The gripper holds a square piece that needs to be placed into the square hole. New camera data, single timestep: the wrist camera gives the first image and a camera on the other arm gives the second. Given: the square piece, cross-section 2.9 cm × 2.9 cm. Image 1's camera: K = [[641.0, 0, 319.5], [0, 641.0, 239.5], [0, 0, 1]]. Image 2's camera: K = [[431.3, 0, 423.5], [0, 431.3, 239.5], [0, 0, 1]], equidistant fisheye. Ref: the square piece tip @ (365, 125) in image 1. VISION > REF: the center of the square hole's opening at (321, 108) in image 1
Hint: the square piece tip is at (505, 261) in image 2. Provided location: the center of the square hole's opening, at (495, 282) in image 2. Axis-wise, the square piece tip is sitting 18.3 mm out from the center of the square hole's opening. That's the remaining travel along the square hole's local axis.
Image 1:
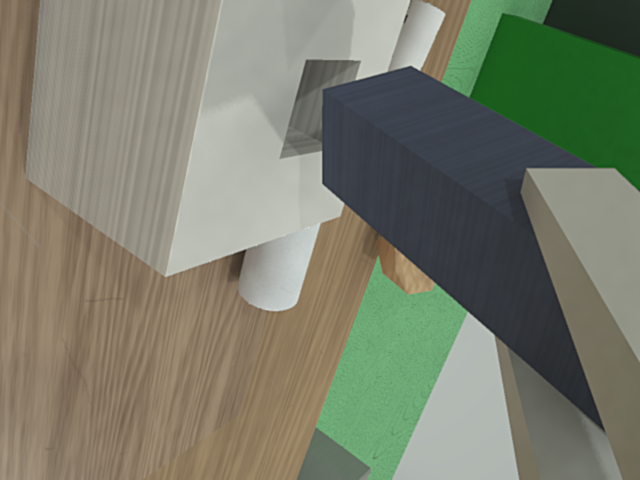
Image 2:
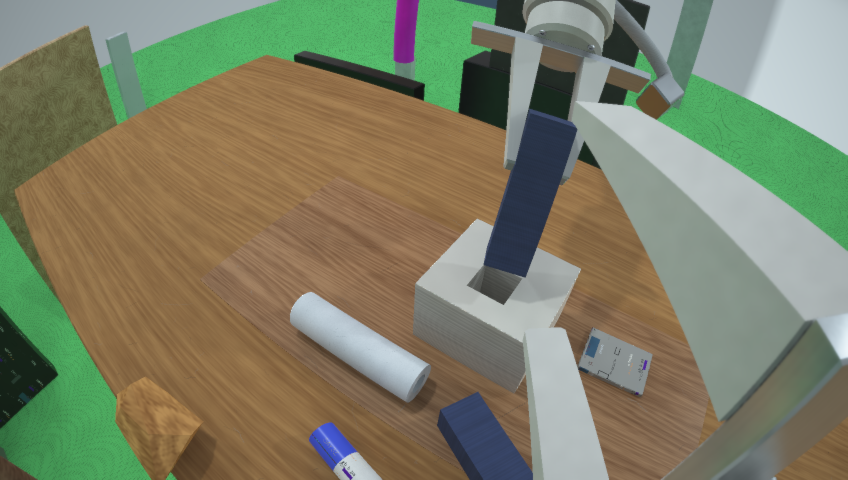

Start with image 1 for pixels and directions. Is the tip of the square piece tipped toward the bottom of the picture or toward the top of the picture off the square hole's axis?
up
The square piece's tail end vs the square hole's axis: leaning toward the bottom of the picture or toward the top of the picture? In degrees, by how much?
down, 7 degrees
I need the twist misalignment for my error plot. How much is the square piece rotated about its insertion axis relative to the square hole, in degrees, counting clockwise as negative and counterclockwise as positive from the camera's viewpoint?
20°
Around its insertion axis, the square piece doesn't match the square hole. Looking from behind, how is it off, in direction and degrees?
Counter-clockwise by 20°
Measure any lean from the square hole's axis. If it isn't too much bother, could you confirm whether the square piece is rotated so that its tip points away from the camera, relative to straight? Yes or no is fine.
Yes
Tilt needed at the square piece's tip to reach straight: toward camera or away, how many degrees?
Toward, 19°
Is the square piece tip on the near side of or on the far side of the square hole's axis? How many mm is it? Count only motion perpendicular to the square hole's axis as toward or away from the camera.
near side, 5 mm
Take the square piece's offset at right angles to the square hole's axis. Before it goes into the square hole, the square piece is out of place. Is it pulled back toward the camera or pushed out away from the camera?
Pulled back
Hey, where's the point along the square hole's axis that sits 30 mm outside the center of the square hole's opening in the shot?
(405, 147)
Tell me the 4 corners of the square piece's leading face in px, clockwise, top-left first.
(322, 89), (410, 65), (402, 156), (321, 183)
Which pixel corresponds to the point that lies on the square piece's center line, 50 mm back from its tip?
(491, 213)
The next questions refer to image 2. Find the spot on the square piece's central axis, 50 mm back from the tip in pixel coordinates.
(528, 194)
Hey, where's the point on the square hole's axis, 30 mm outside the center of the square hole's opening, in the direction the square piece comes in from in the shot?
(502, 252)
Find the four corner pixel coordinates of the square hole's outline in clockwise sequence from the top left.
(487, 260), (522, 278), (503, 305), (466, 285)
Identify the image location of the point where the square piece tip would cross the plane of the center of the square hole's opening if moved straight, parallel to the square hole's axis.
(500, 279)
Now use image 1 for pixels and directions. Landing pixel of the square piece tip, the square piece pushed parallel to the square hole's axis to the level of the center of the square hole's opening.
(314, 101)
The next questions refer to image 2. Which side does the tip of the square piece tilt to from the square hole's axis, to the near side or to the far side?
near side
